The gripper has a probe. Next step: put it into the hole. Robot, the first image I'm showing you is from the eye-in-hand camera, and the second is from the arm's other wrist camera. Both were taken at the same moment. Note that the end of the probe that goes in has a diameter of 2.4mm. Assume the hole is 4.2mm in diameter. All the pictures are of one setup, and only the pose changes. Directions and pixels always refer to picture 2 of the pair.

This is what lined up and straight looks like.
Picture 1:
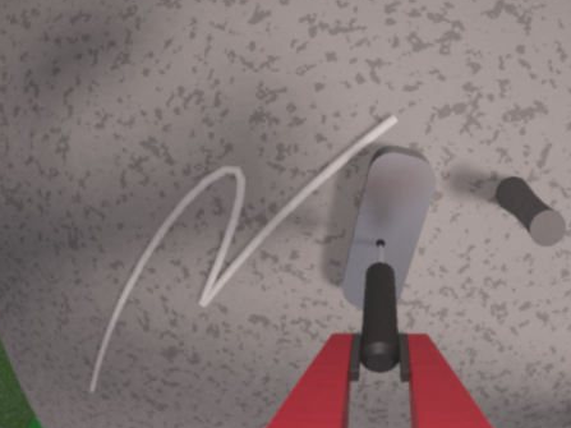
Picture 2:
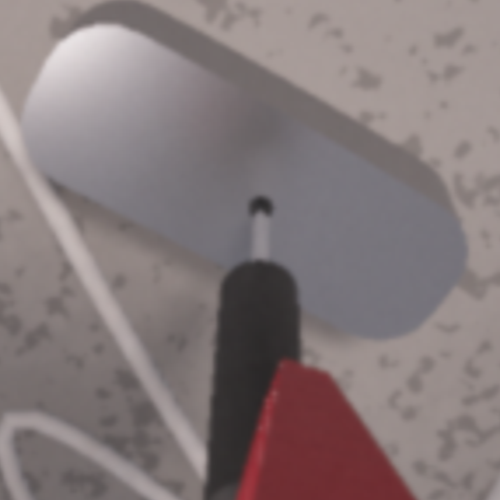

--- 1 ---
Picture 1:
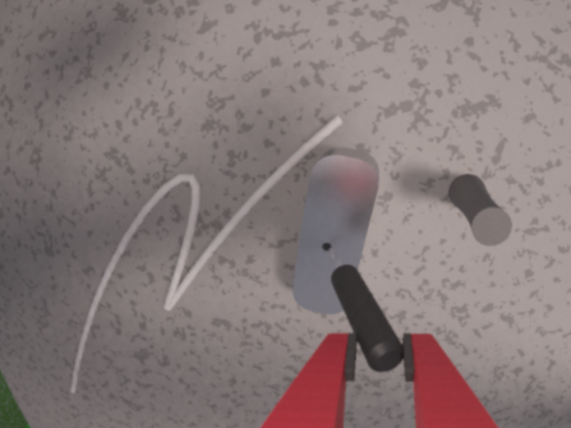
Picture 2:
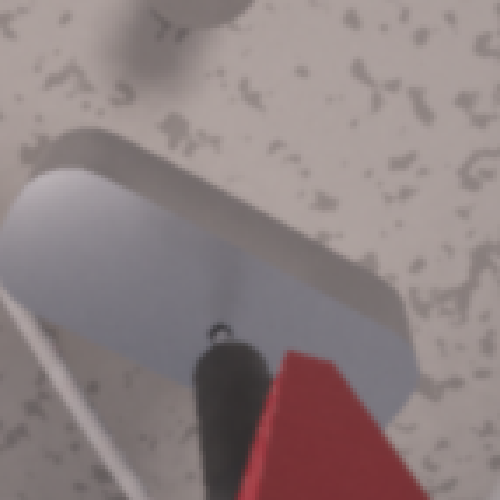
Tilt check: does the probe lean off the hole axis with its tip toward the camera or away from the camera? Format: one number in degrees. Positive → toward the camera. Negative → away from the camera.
-17.9
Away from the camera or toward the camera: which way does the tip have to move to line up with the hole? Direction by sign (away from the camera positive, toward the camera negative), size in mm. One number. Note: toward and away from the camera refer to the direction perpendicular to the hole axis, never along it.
2
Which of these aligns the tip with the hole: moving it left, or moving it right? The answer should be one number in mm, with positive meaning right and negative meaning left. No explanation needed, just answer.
0
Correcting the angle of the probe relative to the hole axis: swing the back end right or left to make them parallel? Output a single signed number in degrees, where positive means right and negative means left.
-3.9
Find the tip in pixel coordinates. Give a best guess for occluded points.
[221, 332]

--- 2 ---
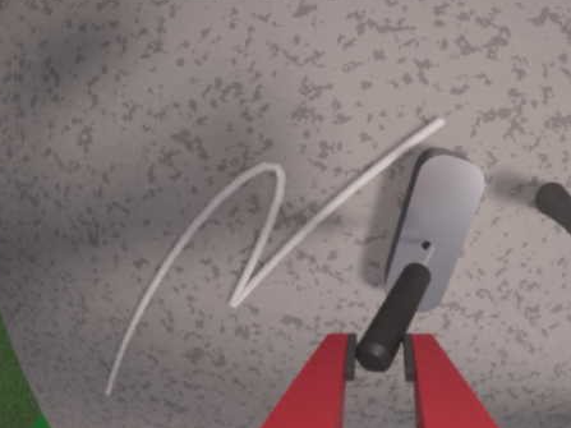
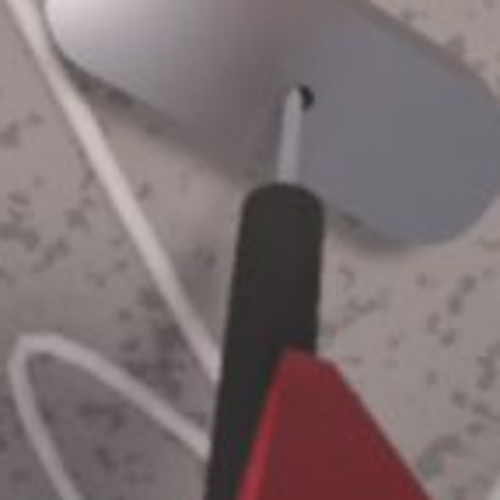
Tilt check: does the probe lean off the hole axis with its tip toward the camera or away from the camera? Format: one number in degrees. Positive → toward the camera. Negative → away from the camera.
18.2
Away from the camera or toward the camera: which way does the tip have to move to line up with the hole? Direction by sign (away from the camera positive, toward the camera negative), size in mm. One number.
3
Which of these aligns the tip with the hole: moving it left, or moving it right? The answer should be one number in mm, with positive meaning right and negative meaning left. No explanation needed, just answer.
1
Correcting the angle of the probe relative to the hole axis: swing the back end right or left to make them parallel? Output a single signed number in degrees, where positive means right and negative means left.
5.8
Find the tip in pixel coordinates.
[295, 87]

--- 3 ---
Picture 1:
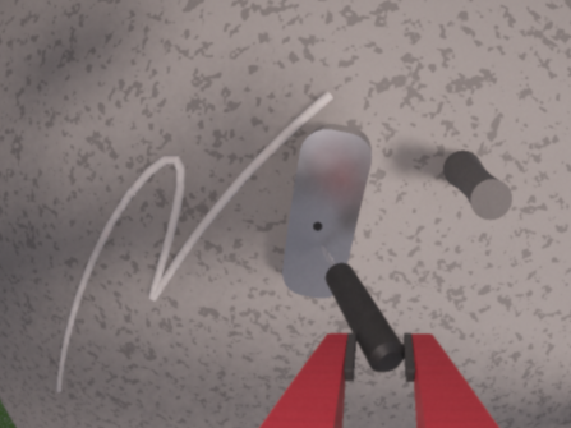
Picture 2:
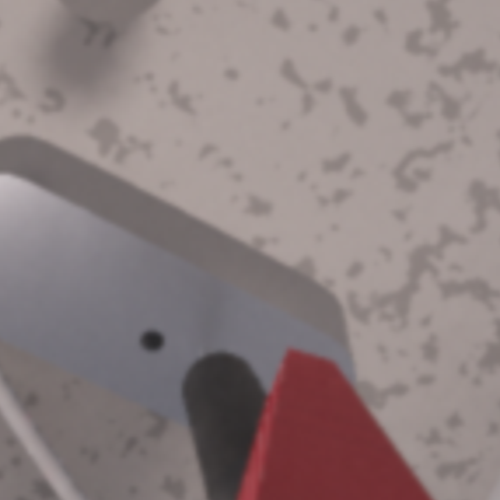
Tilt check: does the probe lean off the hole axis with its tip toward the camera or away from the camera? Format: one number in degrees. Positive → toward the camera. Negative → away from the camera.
-18.7
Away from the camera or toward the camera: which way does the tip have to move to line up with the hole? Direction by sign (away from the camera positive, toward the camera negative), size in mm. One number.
0
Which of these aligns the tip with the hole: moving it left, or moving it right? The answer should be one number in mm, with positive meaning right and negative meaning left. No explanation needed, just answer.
-9
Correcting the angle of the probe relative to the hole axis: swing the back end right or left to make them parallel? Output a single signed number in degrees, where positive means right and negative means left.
-4.2
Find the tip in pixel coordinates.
[204, 349]

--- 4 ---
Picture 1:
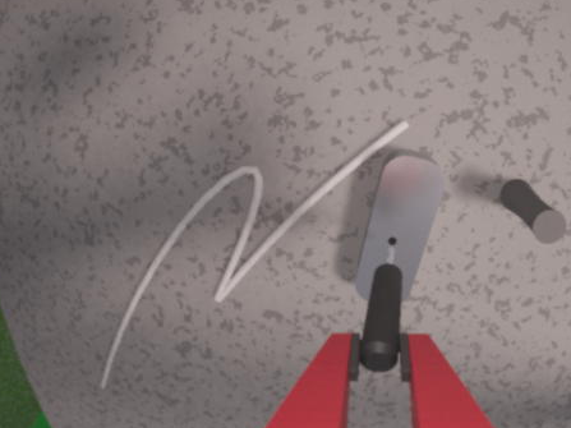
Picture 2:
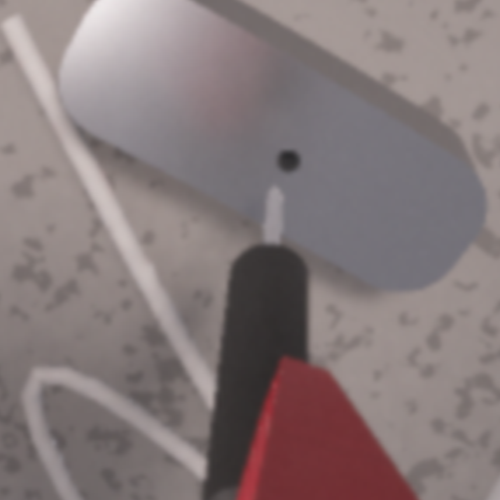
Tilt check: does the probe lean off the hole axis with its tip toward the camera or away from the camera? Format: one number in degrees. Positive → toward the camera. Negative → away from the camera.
3.7
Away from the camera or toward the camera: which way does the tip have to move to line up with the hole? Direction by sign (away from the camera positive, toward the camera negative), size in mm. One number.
0
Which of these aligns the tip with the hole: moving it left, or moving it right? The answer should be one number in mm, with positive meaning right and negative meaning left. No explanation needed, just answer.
2
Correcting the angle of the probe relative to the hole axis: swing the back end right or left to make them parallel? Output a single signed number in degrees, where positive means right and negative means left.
1.7
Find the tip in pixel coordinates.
[275, 186]

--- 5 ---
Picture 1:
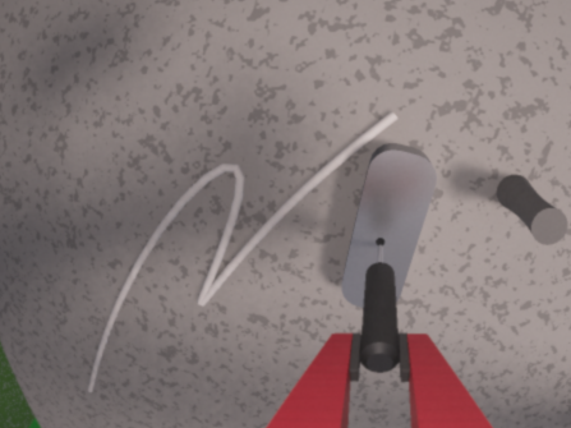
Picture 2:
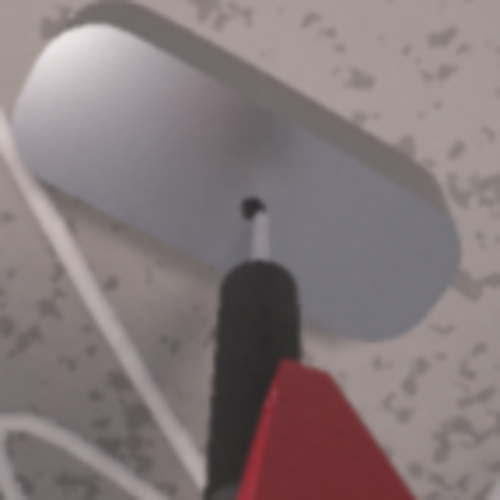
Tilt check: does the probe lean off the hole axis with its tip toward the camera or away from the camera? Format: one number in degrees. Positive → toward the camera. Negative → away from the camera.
0.0
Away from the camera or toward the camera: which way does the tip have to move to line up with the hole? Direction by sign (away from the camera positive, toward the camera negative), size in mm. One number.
0
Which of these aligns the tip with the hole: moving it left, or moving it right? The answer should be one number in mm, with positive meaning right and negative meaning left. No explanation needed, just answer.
-1
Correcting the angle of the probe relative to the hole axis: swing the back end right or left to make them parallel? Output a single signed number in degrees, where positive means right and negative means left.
0.0
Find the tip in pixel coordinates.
[260, 211]
